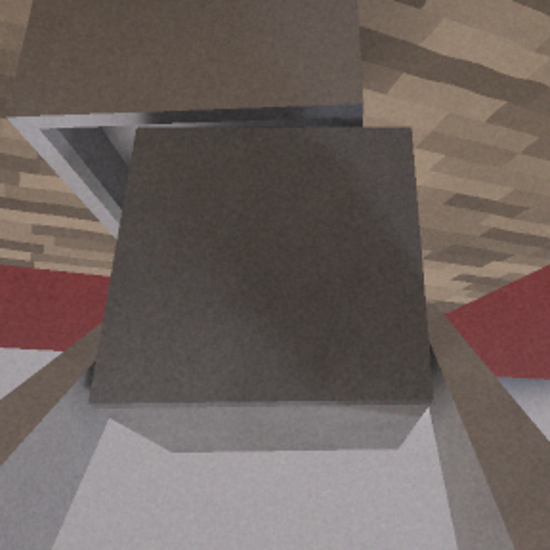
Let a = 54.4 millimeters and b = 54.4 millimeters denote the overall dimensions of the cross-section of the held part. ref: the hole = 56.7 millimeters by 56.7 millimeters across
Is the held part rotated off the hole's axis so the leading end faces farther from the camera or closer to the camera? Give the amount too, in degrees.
Farther, 3°

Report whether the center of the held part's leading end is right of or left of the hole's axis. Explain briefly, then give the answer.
Leading end at x=284, y=194, hole at x=220, y=193
Gap along the axis ≈ 3.1 mm
Pushed straight in, it lands at x=284, y=182
Its miss has a component of 63.5 px right
Scale that way ≈ 4.17 px/mm
Offset = 63.5 / 4.17 = 15.2 mm
=> Right

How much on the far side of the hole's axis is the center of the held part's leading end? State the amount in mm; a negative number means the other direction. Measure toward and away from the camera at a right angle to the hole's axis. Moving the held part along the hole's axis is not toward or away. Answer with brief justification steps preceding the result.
Leading end at x=284, y=194, hole at x=220, y=193
Gap along the axis ≈ 3.1 mm
Pushed straight in, it lands at x=284, y=182
Its miss has a component of 12.5 px closer to the camera
Scale that way ≈ 1.94 px/mm
Offset = 12.5 / 1.94 = 6.4 mm
=> -6.4

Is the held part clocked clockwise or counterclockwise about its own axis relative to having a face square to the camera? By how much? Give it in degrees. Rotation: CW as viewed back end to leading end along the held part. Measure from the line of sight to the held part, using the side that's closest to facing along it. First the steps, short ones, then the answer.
Across its leading end, its midline runs from x=172, y=194 to x=395, y=193
Square to the camera, that would run from x=170, y=189 to x=394, y=198
So it's rolled about 5° counterclockwise
=> Counterclockwise, 5°

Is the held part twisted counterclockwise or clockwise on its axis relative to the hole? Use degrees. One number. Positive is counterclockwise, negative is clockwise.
-2
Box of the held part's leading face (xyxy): [140, 126, 408, 243]
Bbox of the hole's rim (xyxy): [53, 123, 338, 242]
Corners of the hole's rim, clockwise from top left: x=53, y=133, x=332, y=123, x=338, y=234, x=141, y=242
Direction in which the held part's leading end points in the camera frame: [-0.02, -0.89, 0.46]
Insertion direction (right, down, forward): [-0.04, -0.91, 0.41]
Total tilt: 3°
